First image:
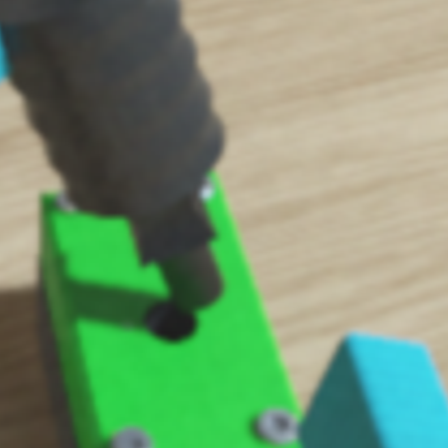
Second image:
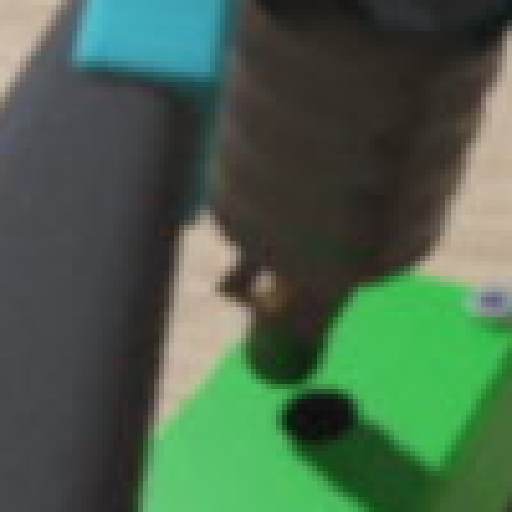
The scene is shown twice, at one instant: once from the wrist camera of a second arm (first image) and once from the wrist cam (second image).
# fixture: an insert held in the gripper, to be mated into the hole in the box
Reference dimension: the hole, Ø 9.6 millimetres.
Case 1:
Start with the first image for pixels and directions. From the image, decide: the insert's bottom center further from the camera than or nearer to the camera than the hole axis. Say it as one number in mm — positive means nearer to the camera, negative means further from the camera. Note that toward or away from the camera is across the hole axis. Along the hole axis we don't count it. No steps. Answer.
-1.3
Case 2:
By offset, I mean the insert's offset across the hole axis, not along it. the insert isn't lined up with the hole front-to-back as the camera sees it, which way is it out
back, away from the camera
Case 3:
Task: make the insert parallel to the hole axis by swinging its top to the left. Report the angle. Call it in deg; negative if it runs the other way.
-23.0
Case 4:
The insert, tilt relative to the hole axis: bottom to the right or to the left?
Right
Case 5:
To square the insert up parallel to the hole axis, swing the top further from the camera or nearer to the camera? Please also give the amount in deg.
0.5 degrees nearer
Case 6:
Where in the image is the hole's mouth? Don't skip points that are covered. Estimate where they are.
(171,321)
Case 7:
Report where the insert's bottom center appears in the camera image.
(198,292)
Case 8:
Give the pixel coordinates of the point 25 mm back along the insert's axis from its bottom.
(152,182)
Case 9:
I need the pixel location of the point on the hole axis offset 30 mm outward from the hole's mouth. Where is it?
(191,196)
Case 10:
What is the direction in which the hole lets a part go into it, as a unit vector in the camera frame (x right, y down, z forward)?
[0.02, 0.58, 0.82]
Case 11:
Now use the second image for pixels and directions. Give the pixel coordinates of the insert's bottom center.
(282,354)
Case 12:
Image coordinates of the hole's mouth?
(318,415)
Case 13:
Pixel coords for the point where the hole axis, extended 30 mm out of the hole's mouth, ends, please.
(290,189)
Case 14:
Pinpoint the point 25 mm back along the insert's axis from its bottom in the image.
(318,215)
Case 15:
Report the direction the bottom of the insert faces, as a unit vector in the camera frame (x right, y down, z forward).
[-0.18, 0.75, 0.64]
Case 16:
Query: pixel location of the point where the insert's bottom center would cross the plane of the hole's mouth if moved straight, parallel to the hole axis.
(289,405)
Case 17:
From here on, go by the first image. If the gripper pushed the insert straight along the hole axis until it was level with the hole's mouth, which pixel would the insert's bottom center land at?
(193,319)
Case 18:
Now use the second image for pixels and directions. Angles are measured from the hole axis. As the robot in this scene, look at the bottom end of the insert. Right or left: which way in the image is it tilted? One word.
left
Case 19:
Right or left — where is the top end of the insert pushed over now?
It is pushed over to the right.
